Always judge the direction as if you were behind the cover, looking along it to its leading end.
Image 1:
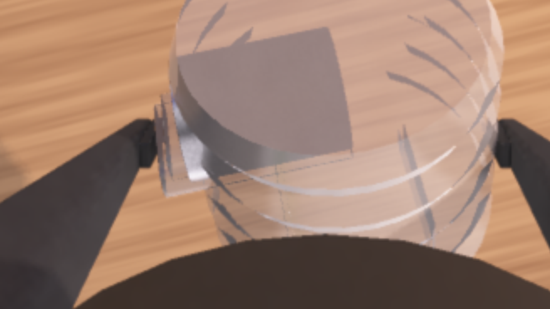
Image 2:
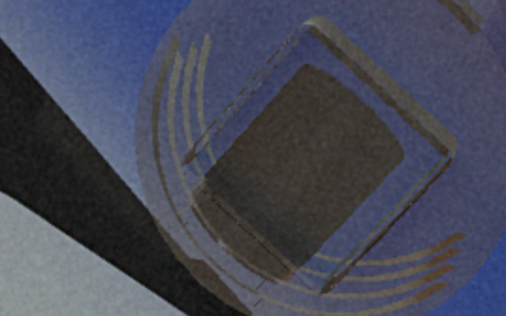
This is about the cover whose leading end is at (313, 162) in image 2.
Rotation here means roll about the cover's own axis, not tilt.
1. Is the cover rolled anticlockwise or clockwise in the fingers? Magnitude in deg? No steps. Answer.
11° anticlockwise
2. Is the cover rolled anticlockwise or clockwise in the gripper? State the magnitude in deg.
11° anticlockwise
